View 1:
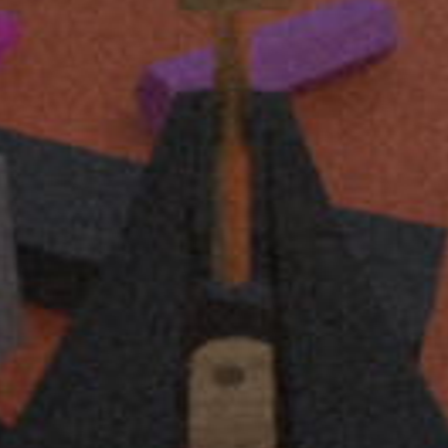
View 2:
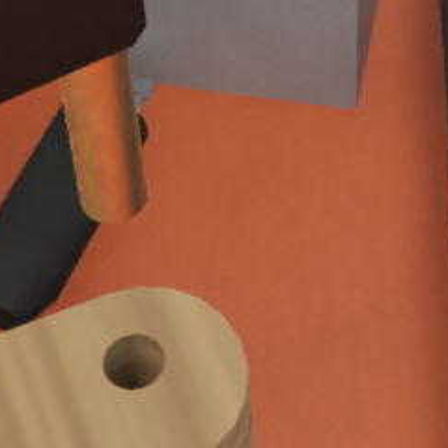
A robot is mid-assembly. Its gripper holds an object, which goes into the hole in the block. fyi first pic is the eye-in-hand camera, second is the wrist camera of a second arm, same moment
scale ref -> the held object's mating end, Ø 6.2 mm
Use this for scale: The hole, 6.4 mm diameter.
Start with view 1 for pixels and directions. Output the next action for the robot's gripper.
Tilt the object's rear end 2° right, pivoting on its tip. Move the object 0.5 mm closer to the camera. Then guide it straight in.
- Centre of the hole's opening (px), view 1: [228, 375]
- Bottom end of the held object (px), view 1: [231, 274]
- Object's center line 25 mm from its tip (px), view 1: [231, 164]
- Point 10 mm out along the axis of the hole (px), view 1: [229, 341]
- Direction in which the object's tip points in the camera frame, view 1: [0.01, 0.90, 0.44]
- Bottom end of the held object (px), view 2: [114, 196]
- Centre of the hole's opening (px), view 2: [134, 361]
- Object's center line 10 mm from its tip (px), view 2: [103, 124]
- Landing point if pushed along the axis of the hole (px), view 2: [138, 357]
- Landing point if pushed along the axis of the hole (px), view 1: [226, 373]
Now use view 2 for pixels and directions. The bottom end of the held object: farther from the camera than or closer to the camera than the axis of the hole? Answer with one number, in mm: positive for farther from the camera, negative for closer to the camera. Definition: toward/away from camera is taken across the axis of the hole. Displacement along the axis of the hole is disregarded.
0.4
